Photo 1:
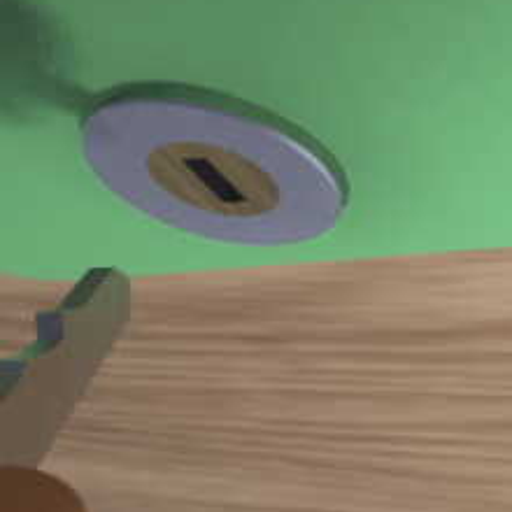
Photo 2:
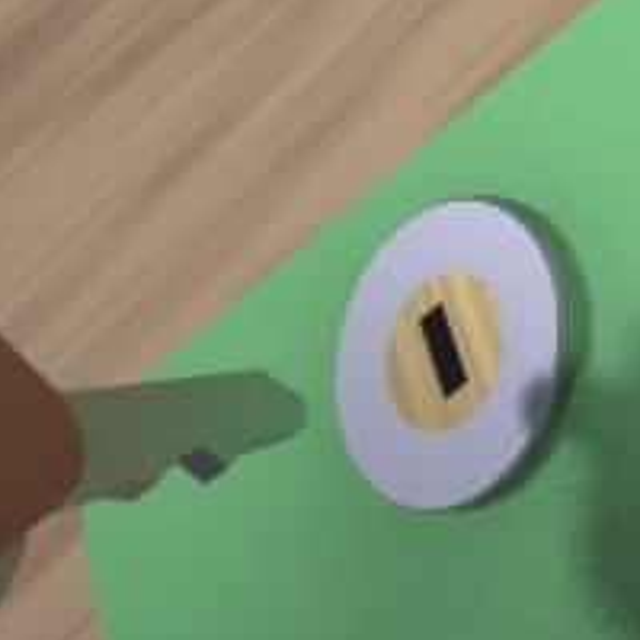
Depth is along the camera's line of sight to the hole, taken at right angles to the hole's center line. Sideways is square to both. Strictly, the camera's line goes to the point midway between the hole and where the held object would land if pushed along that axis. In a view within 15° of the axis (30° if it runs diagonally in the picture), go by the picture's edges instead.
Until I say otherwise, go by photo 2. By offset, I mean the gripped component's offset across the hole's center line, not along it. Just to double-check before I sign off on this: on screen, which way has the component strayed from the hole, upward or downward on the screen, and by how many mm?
Downward, 3.3 mm

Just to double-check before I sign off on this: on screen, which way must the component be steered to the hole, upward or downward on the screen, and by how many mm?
Upward, 3.3 mm

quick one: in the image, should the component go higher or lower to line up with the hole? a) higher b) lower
a

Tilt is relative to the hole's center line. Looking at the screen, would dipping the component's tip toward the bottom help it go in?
No

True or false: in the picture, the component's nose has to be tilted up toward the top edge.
True

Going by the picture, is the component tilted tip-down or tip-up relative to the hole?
tip-down

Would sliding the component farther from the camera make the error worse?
No

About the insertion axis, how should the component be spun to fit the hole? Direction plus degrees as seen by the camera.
CCW 3.4°

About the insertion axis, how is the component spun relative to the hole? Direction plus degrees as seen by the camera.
CW 3.4°
